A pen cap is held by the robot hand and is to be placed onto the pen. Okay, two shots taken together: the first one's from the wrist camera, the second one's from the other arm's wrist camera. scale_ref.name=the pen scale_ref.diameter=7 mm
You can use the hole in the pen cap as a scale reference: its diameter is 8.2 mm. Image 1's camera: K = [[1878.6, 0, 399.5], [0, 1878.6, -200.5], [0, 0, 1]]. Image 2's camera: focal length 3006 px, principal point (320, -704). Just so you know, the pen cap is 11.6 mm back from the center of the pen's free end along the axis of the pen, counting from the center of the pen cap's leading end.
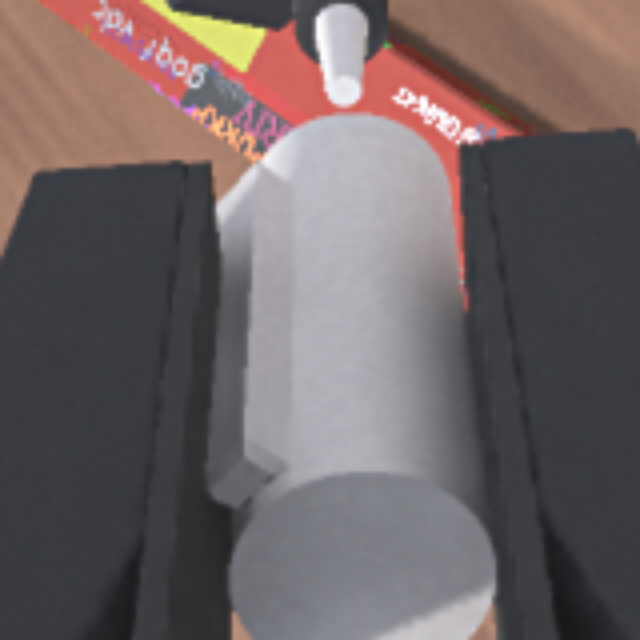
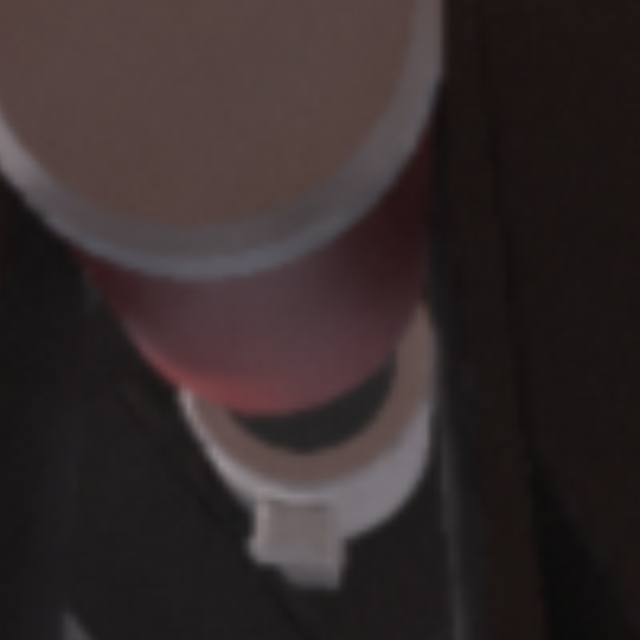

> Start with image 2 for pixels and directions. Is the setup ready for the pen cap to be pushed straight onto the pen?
Yes. It's lined up and straight, so slide it straight on.
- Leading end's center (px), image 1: (350, 197)
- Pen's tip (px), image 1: (344, 91)
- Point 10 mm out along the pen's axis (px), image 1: (348, 178)
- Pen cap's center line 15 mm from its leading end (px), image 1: (356, 367)
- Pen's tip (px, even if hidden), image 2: (295, 324)
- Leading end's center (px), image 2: (304, 353)
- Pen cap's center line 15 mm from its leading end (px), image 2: (314, 393)
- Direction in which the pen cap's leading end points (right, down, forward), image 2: [-0.03, -0.44, -0.90]
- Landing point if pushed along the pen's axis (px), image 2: (293, 319)
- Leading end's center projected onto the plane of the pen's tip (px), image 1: (346, 94)
